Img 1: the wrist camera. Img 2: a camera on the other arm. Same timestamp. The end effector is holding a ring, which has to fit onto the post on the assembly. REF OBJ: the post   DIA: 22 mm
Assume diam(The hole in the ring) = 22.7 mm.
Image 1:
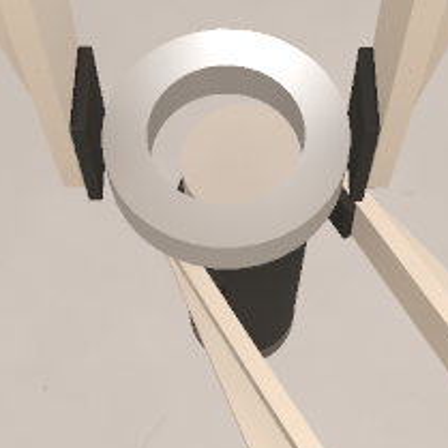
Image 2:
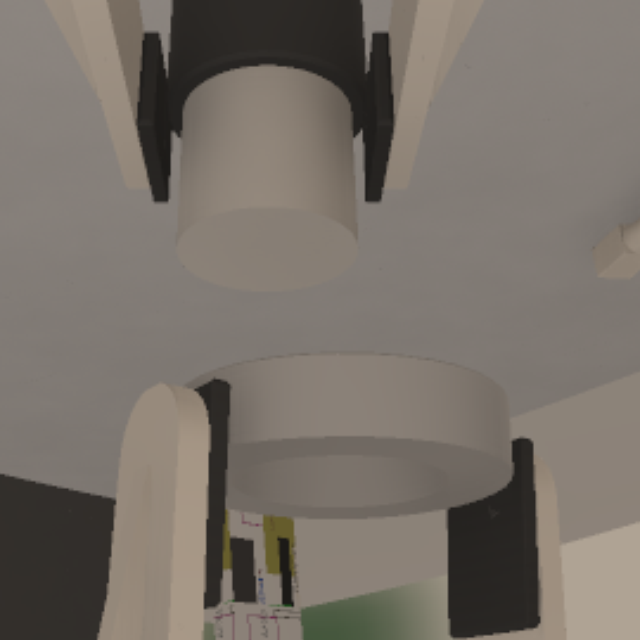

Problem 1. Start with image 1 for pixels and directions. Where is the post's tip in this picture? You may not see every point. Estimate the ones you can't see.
[244, 160]

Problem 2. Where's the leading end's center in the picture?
[226, 158]

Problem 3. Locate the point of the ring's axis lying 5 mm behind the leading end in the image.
[226, 142]

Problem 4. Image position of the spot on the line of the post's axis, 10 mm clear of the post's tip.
[244, 135]

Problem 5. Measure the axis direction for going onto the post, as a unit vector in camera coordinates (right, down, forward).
[0.00, 0.48, 0.88]

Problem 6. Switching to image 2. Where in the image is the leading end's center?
[340, 409]

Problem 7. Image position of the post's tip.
[267, 252]

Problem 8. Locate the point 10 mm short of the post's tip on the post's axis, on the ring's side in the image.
[267, 327]

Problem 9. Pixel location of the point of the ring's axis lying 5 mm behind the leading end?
[340, 454]

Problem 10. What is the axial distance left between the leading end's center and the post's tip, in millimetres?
23 mm

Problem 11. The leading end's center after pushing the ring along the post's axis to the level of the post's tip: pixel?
[333, 222]

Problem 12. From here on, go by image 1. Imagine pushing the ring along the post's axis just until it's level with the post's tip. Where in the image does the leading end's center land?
[227, 215]

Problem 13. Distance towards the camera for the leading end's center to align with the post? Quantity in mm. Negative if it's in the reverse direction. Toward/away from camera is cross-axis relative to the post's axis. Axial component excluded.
-10

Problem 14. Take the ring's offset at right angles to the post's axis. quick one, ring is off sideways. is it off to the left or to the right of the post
to the left

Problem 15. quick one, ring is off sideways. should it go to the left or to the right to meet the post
to the right

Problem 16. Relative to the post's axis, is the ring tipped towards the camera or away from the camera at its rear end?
Away

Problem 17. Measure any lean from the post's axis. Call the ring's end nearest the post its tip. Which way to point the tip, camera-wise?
Away from the camera.

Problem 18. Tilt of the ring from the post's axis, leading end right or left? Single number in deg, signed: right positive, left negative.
0
